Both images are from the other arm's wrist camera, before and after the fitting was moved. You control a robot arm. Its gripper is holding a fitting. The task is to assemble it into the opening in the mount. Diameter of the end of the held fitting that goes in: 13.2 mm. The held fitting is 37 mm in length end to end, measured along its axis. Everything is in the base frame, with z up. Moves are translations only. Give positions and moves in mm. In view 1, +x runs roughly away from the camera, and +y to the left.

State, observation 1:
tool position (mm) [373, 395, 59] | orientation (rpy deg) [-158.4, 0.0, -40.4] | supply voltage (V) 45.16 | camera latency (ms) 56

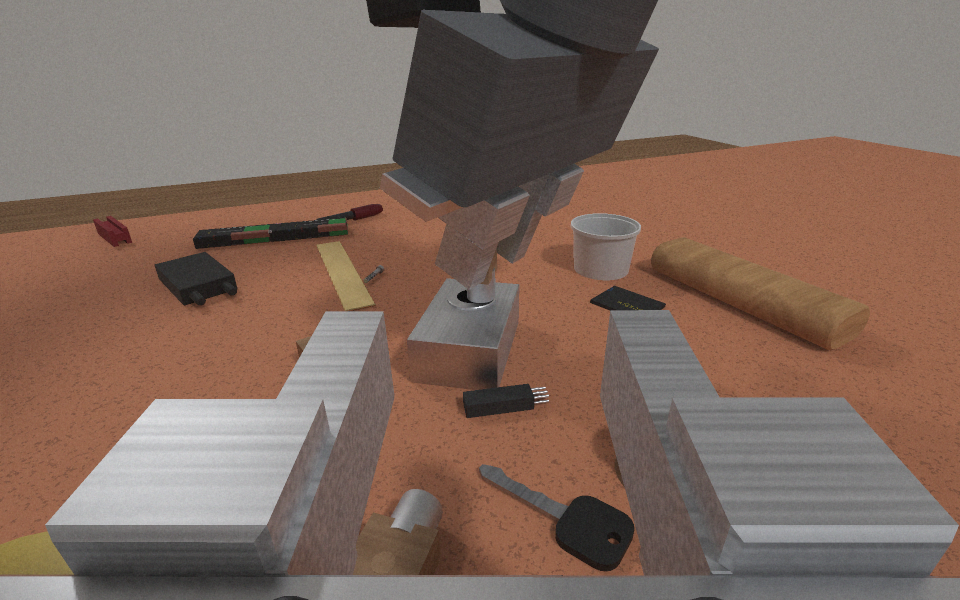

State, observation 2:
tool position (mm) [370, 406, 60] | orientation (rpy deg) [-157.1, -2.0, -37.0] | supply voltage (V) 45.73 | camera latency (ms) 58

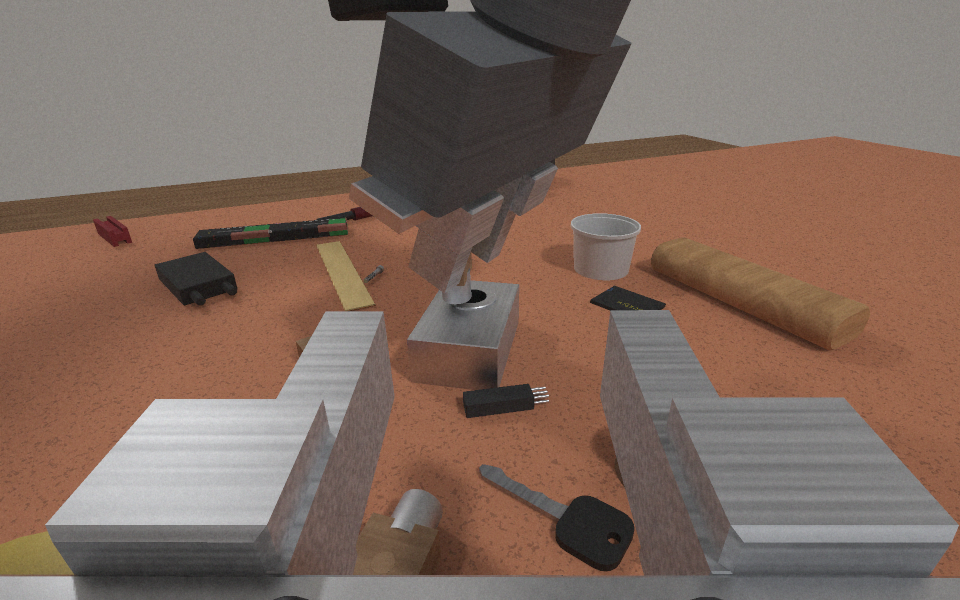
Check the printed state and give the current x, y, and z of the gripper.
[370, 406, 60]

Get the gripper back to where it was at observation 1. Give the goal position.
[373, 395, 59]
